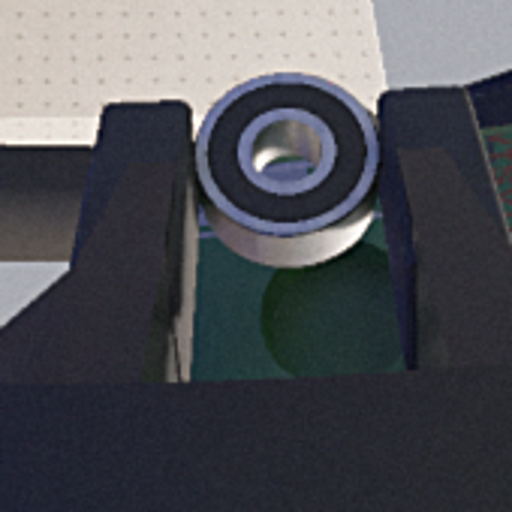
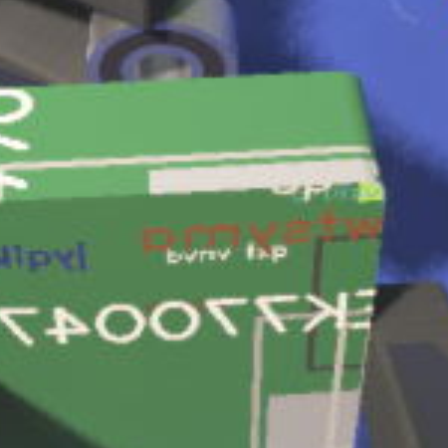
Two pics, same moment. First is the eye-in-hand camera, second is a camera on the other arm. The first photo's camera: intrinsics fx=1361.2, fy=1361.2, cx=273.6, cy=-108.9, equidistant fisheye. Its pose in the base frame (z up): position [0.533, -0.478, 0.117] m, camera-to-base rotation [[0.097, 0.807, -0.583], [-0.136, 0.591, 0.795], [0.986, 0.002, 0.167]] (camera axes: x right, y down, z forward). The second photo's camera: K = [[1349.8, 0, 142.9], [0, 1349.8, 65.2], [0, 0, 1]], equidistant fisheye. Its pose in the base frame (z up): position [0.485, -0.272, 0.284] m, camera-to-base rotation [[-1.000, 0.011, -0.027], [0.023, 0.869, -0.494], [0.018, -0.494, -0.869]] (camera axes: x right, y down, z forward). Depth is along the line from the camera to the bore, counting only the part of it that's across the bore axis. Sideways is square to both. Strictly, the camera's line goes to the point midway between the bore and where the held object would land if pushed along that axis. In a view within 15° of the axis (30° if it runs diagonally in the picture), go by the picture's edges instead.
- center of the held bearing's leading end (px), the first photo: (288, 184)
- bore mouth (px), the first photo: (337, 312)
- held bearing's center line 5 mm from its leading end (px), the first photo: (287, 162)
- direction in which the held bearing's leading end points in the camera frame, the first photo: [0.03, 0.62, 0.78]
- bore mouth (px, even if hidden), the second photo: (131, 265)
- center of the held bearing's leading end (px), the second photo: (162, 71)
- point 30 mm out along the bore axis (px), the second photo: (125, 77)
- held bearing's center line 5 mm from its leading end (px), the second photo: (163, 40)
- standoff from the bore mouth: 30.5 mm
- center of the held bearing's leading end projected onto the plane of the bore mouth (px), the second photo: (173, 261)
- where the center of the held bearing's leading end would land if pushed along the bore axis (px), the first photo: (336, 277)
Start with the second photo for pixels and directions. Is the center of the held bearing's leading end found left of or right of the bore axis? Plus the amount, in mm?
4.5 mm right
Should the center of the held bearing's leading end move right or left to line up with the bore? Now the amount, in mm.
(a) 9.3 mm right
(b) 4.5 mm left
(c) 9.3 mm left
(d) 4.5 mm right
b
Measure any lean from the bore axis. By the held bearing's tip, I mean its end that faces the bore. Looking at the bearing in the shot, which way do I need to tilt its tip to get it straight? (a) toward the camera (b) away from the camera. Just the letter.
a
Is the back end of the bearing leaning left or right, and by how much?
Right, 3°
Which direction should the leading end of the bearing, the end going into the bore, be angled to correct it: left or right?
right
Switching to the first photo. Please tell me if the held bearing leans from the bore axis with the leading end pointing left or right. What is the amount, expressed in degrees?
10° left
